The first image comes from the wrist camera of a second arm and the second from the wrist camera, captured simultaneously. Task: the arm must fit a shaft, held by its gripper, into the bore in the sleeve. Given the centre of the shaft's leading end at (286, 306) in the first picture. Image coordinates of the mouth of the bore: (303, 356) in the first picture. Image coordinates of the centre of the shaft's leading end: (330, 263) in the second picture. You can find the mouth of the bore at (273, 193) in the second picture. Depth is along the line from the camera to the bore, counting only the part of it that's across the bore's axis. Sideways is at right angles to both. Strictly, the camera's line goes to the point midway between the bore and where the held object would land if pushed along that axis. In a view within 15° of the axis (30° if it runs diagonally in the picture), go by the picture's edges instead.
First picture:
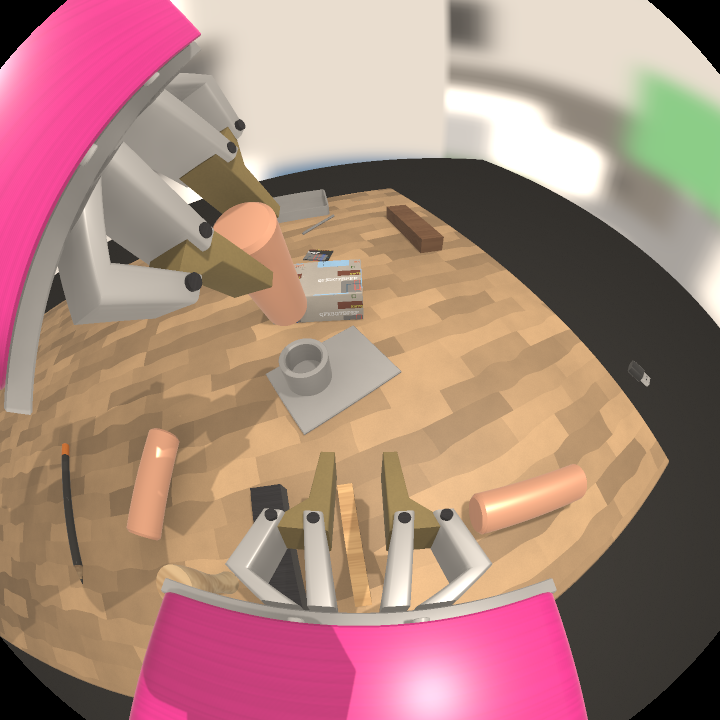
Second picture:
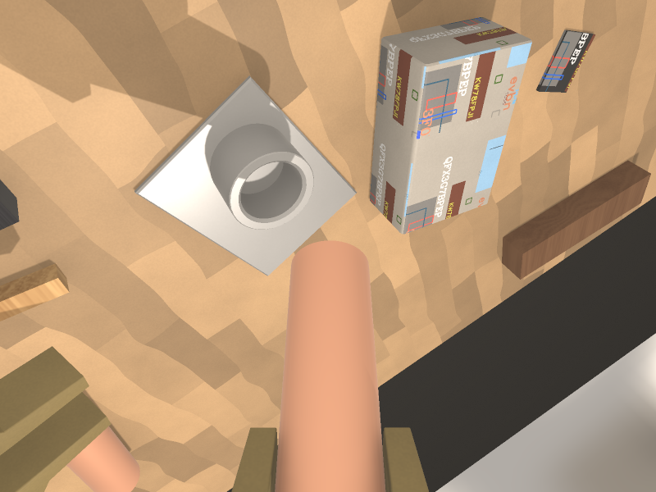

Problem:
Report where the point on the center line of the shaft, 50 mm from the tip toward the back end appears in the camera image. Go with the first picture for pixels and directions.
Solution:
(262, 264)

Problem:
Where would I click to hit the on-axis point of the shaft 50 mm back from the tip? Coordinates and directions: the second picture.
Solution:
(330, 405)

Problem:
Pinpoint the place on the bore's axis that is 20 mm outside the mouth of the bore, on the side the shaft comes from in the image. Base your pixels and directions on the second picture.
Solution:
(294, 222)

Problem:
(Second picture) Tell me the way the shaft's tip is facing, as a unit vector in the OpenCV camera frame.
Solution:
[0.00, -0.72, 0.70]

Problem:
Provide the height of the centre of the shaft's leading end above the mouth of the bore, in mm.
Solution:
46 mm

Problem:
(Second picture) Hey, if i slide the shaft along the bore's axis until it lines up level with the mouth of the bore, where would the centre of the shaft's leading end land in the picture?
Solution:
(275, 189)

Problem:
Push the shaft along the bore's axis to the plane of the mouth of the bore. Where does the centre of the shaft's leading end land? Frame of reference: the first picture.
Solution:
(301, 355)

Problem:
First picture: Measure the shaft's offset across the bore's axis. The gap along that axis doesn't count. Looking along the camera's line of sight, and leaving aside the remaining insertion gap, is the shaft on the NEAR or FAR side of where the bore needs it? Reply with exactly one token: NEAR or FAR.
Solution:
FAR

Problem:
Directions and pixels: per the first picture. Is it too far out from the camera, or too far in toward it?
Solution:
Too far out from the camera, 1 mm.

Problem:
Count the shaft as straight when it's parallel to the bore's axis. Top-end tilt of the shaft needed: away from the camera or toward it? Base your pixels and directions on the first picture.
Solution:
The top end needs tilting 27° away from the camera.

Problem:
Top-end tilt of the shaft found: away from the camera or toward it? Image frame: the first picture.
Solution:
The top end is tilted 27° toward the camera.
